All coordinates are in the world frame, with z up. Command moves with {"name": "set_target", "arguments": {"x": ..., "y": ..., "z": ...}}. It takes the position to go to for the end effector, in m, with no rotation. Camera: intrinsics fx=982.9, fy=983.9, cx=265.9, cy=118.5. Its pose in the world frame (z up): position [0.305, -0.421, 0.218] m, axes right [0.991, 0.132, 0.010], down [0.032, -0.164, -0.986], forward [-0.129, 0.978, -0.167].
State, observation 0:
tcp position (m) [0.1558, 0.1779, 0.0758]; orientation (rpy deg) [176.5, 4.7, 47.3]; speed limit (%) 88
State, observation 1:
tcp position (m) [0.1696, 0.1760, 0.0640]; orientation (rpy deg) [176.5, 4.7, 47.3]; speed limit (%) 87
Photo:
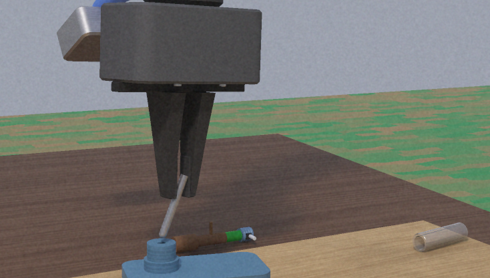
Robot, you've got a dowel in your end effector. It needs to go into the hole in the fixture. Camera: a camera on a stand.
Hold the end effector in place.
{"name": "set_target", "arguments": {"x": 0.1696, "y": 0.1760, "z": 0.0640}}

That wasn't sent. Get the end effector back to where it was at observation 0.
{"name": "set_target", "arguments": {"x": 0.1558, "y": 0.1779, "z": 0.0758}}
